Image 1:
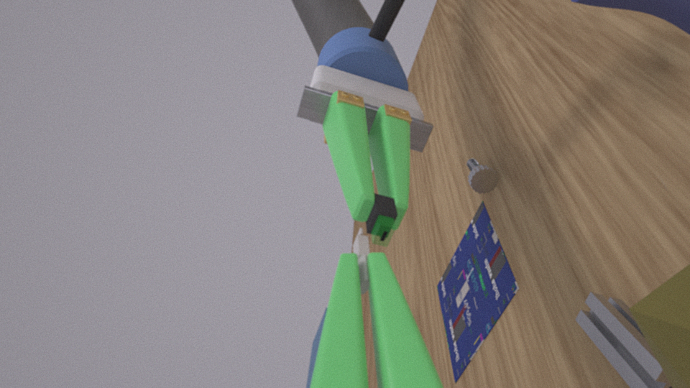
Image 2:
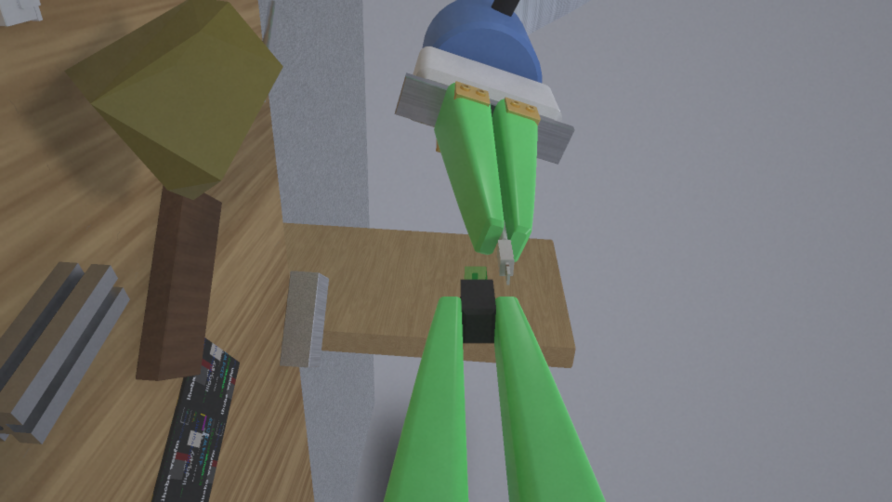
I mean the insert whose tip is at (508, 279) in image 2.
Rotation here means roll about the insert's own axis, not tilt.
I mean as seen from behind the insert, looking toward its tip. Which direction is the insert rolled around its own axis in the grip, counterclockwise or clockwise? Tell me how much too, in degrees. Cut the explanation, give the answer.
Clockwise, 17°
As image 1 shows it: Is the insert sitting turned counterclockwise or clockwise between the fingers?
Clockwise
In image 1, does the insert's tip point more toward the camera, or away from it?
Away
